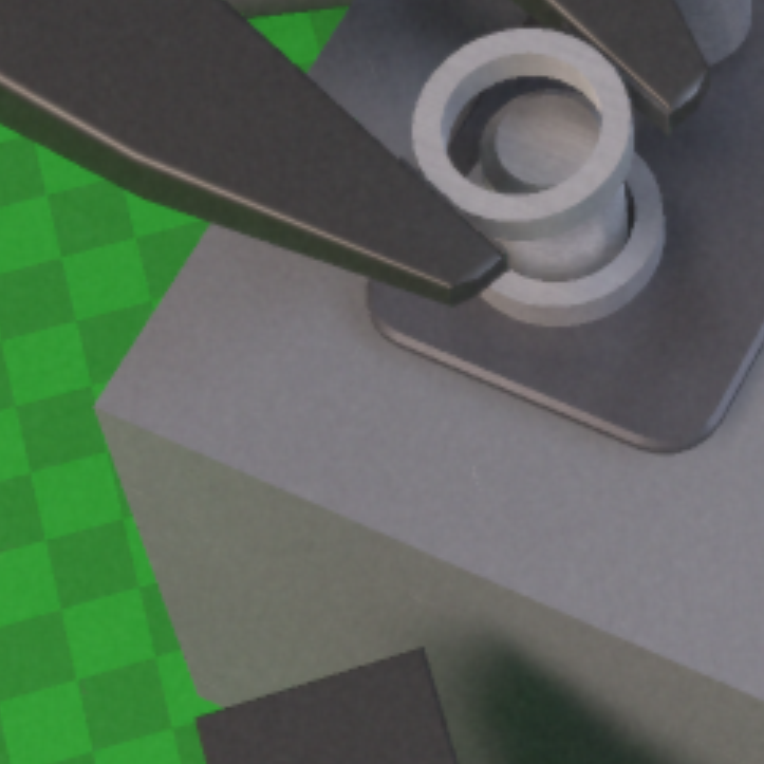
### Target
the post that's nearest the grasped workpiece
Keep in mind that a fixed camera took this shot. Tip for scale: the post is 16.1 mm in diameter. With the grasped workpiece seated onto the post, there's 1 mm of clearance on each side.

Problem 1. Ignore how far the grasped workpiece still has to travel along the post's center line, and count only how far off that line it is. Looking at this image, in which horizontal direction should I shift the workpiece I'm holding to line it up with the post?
To the right.
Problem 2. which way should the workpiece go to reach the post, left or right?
right
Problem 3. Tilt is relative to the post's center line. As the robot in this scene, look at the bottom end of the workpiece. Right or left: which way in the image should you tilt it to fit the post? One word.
left
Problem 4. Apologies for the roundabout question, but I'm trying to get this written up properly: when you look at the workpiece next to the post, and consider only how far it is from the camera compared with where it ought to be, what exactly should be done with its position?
Move it farther from the camera
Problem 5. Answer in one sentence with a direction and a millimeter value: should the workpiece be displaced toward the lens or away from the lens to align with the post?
It should be displaced 3 mm away from the lens.
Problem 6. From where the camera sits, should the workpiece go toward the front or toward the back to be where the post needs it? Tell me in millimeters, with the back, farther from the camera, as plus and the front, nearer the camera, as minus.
+3 mm
